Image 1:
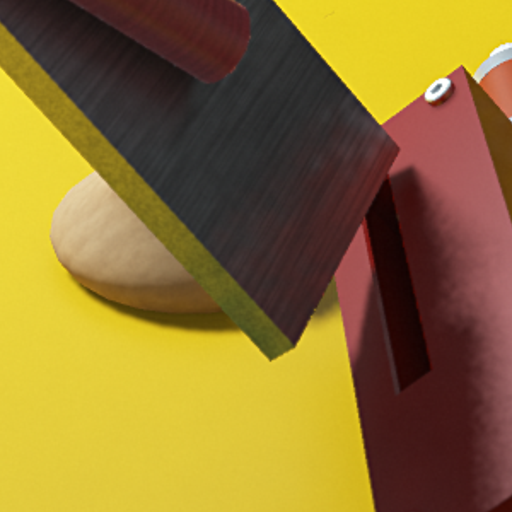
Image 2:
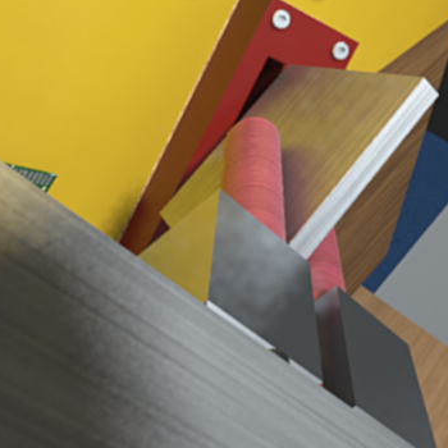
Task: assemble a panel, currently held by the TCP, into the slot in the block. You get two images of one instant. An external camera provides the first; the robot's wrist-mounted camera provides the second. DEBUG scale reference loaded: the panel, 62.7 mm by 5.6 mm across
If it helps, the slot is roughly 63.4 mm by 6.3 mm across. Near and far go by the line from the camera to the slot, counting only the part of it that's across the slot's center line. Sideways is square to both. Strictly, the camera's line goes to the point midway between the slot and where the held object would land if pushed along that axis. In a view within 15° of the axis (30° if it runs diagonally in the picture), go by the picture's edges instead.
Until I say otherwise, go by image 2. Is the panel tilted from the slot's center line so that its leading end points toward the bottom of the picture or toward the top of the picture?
Down
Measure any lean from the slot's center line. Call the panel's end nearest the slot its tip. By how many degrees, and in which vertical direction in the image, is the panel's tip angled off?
11° down
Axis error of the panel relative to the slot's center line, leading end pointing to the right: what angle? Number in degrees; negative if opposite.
-5
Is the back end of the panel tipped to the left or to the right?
right
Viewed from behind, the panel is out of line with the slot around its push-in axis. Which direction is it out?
Clockwise
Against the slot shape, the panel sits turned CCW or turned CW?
CW
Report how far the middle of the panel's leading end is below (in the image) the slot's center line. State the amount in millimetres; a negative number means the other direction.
-4
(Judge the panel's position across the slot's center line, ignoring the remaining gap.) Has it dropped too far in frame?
No
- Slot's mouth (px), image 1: (391, 275)
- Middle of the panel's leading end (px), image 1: (340, 248)
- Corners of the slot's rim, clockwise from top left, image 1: (359, 195), (386, 175), (429, 369), (398, 391)
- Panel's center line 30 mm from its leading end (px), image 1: (223, 117)
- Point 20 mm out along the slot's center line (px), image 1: (317, 198)
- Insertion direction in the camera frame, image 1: [0.59, 0.64, 0.50]
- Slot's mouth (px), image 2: (234, 144)
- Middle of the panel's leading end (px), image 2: (232, 141)
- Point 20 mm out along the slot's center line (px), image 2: (248, 166)
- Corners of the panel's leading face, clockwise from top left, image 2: (288, 64), (300, 76), (173, 223), (159, 212)
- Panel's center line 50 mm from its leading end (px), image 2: (290, 171)
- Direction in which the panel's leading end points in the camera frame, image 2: [-0.45, -0.15, 0.88]
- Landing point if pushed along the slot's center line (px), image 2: (226, 133)
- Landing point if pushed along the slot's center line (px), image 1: (371, 281)
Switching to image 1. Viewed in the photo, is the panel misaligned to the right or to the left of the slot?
Left
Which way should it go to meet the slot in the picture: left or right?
Right
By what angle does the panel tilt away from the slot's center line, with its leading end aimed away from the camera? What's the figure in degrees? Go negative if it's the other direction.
-12
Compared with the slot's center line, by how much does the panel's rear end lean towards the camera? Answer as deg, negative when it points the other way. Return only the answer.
-12
